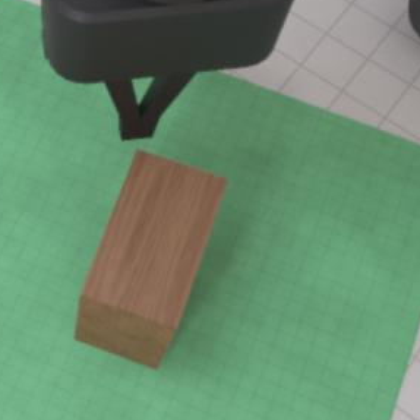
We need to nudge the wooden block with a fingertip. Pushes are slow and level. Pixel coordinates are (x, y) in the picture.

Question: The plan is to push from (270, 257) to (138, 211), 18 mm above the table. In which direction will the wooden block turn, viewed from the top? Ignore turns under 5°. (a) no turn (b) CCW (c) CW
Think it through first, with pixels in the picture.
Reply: In the picture, it goes mostly left.
The center of mass is at (147, 263). Projected to the push's height, it's at (143, 276).
The push's line passes above the center of mass.
Pushing left, above the center of mass, turns it counterclockwise.
Answer: b
